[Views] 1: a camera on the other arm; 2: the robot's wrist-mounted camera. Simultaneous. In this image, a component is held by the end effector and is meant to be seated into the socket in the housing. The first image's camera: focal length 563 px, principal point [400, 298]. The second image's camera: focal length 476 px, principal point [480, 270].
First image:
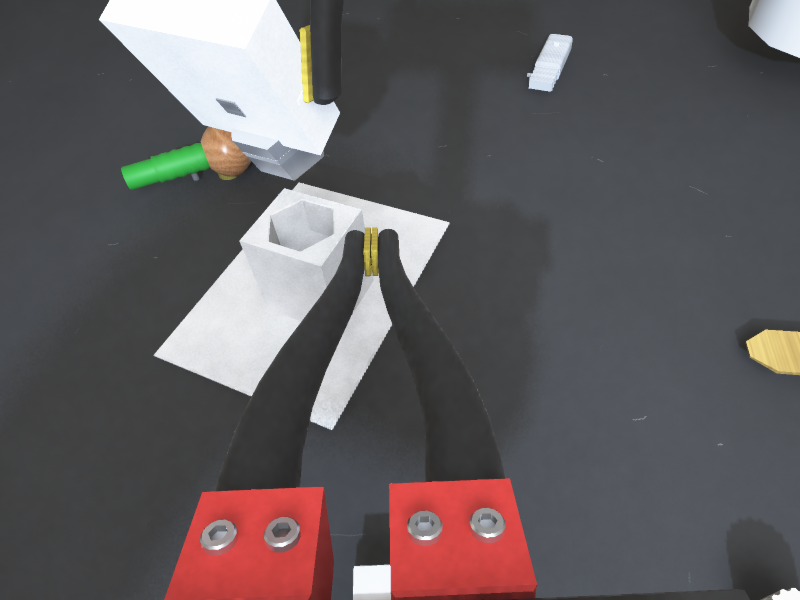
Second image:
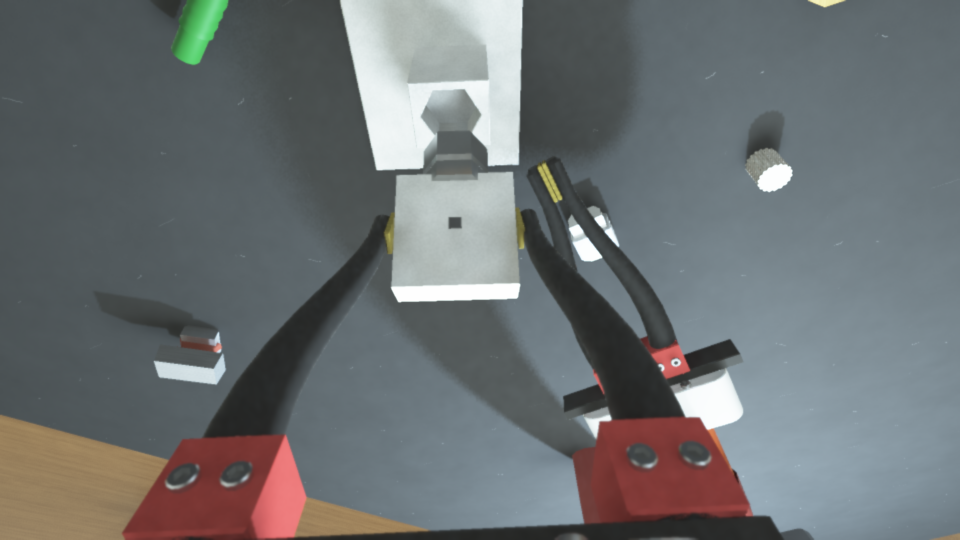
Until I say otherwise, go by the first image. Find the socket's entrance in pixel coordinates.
[301, 224]

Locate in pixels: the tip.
[292, 148]

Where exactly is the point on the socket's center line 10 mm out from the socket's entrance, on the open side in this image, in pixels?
[295, 204]

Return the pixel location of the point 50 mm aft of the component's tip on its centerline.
[209, 41]

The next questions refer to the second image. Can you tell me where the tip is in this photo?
[455, 147]

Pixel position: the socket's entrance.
[450, 115]

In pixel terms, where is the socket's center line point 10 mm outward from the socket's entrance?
[450, 126]

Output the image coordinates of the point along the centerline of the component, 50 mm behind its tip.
[456, 263]

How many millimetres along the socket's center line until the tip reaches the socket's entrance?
33 mm

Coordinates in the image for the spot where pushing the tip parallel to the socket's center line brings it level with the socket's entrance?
[457, 110]

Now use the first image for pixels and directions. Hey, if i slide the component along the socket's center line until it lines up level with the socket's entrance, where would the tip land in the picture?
[311, 221]

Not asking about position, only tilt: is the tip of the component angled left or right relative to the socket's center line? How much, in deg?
right, 15°

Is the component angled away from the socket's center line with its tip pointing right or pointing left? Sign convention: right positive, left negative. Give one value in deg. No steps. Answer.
15

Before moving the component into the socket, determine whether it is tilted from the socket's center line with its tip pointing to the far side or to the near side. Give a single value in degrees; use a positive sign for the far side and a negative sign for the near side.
18

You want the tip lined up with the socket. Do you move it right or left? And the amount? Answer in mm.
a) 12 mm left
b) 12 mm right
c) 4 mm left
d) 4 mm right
c

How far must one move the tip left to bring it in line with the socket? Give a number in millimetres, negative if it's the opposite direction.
4

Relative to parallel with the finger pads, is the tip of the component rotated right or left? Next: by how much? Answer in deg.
right, 1°

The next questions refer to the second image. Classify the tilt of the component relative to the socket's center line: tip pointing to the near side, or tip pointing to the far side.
near side
